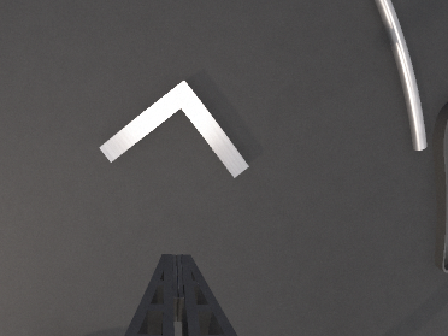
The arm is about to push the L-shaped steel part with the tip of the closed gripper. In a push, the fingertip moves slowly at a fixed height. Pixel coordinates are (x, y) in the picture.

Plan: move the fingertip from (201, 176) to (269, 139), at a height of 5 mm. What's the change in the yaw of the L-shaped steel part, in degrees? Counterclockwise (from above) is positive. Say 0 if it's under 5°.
32
